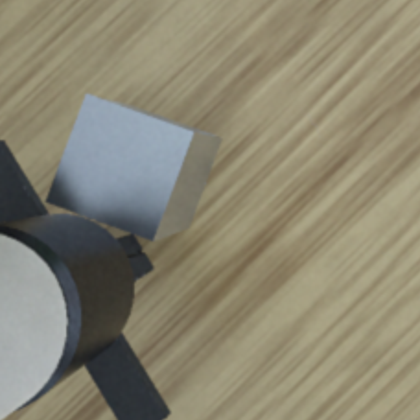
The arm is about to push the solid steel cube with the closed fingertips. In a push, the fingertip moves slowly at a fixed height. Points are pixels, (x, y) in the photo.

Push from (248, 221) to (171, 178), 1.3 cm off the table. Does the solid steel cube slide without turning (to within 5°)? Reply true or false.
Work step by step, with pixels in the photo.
In the photo, it goes mostly left.
The center of mass is at (142, 166). Projected to the push's height, it's at (152, 166).
The push's line passes through the center of mass.
Pushing left, through the center of mass, slides it with almost no turn.
Answer: true
